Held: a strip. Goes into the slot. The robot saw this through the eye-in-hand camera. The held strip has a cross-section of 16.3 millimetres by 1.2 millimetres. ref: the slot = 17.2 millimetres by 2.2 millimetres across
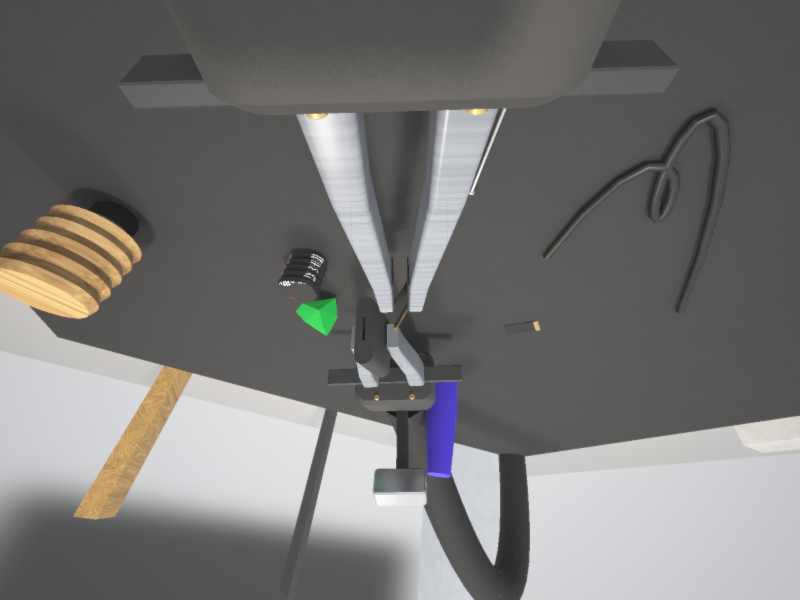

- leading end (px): (401, 319)
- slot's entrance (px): (363, 327)
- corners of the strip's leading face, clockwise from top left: (406, 309), (407, 309), (395, 331), (394, 330)
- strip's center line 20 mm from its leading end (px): (400, 303)
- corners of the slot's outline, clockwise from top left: (362, 314), (365, 314), (364, 339), (361, 340)
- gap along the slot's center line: 1.6 mm
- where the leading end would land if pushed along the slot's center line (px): (401, 320)

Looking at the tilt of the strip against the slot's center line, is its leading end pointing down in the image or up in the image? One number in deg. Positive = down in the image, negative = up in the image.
4

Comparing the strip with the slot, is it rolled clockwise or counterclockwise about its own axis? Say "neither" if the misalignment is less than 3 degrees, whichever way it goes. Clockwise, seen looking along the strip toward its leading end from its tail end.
clockwise

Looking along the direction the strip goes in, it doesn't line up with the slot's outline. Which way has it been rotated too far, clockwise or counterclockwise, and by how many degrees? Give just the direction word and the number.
clockwise 27

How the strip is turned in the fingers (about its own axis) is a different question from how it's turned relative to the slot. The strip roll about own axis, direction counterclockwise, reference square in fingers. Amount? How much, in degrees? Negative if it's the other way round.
-28

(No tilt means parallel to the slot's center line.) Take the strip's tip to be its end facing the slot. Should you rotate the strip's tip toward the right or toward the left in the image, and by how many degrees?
Toward the right, 13°

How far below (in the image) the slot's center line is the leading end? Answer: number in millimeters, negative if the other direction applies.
-1.7
